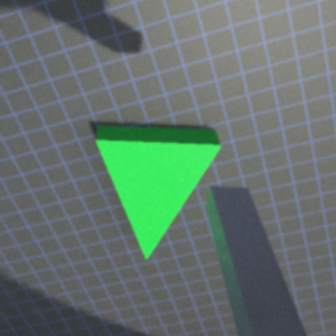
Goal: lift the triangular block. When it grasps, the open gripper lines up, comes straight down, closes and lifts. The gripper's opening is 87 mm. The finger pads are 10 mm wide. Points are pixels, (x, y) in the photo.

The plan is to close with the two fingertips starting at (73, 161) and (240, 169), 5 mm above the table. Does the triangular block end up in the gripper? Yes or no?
Yes
